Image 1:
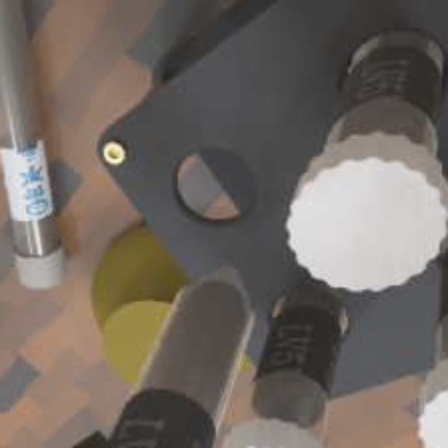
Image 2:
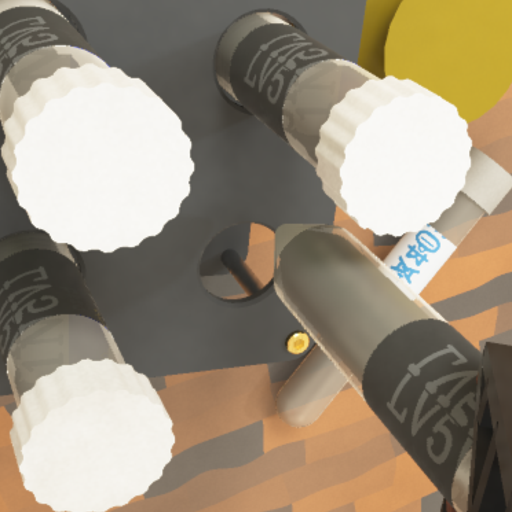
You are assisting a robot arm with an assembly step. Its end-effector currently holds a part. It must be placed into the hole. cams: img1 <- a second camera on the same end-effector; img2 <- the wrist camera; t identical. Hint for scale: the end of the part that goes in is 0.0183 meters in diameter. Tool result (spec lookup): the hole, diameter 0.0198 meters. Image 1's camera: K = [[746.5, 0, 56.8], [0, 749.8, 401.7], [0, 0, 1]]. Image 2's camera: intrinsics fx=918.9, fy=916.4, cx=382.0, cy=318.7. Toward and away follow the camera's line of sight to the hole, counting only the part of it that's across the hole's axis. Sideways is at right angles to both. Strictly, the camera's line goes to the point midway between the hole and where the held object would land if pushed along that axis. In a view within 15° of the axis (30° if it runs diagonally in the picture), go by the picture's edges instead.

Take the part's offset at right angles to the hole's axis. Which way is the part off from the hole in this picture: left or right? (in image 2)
right
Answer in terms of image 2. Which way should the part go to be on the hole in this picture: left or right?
left
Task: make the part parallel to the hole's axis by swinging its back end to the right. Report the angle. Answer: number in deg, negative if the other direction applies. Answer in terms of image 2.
0
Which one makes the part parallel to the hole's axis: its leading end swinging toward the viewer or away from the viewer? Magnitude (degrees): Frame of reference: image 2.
0°
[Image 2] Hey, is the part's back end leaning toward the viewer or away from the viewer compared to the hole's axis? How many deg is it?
0°
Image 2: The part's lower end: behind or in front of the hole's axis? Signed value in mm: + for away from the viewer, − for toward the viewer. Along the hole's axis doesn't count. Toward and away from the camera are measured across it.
-10
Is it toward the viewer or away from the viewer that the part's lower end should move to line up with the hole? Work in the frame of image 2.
away
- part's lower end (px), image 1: (228, 274)
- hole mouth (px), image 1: (213, 188)
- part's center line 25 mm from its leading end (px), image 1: (203, 337)
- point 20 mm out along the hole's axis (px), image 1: (193, 229)
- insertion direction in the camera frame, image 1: [0.37, -0.66, 0.66]
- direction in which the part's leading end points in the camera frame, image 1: [0.37, -0.66, 0.66]
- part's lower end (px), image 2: (285, 234)
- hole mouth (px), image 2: (243, 265)
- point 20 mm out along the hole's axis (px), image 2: (277, 307)
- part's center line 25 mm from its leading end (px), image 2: (338, 289)
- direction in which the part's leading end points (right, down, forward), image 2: [-0.46, -0.47, 0.75]
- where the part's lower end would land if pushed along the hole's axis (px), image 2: (254, 202)
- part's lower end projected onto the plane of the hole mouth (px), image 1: (243, 237)
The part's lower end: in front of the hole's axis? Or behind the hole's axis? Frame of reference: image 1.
behind
